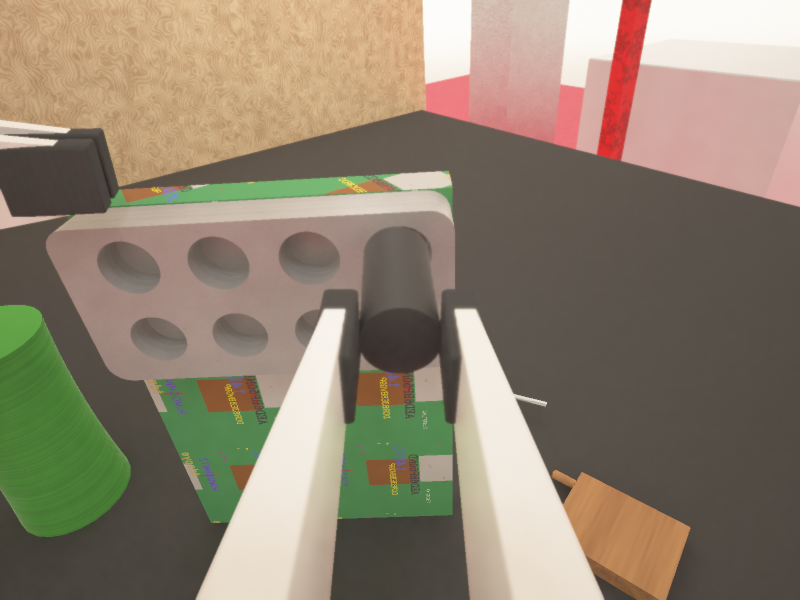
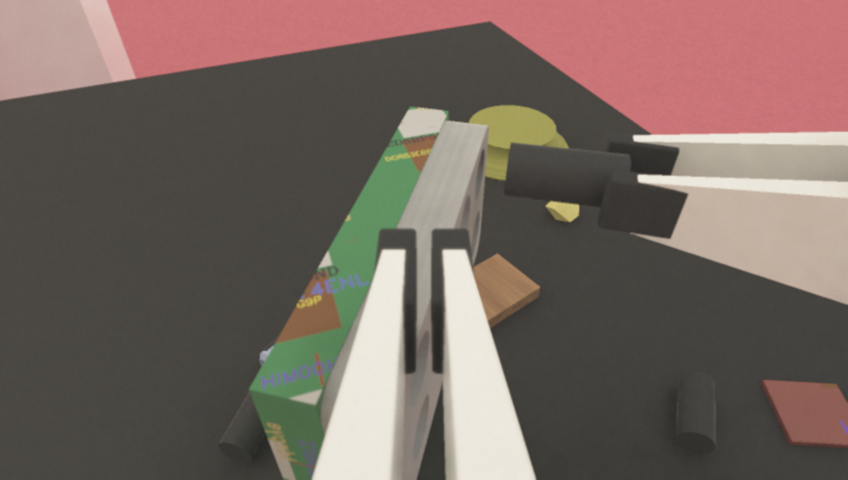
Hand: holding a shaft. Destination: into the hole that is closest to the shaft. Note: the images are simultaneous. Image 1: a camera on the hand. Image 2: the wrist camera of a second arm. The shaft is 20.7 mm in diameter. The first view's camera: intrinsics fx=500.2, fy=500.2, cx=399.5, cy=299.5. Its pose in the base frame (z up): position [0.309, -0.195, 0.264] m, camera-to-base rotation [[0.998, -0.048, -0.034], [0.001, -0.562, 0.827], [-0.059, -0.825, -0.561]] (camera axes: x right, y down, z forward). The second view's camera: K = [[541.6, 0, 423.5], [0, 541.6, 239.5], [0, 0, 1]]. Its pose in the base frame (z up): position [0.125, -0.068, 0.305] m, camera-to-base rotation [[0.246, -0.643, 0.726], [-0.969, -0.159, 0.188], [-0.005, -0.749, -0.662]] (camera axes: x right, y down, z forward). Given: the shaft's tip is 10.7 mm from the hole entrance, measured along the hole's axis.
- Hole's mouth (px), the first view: (401, 254)
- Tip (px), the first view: (395, 256)
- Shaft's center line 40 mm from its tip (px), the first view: (400, 333)
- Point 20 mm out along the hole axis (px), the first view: (401, 286)
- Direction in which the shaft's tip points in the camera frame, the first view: [-0.03, -0.56, 0.83]
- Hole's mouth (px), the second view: (479, 175)
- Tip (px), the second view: (507, 169)
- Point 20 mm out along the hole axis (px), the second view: (530, 182)
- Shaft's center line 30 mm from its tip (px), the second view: (586, 178)
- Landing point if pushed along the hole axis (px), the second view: (480, 165)
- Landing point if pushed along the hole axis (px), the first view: (396, 240)

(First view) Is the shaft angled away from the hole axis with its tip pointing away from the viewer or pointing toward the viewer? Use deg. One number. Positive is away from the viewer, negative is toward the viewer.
0.2

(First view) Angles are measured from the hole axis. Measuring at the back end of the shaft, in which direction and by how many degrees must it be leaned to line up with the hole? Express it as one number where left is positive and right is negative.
+2.0°

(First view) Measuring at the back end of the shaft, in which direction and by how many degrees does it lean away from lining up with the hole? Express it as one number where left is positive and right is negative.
-2.0°

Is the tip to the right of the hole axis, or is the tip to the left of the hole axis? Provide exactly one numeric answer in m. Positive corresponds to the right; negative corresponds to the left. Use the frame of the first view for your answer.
-0.0018

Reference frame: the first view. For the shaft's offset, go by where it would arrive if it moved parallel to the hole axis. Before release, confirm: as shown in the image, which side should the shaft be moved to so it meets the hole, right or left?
Right

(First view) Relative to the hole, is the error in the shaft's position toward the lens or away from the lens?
Toward the lens

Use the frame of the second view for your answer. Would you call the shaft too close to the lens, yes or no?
Yes

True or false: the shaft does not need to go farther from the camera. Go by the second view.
False
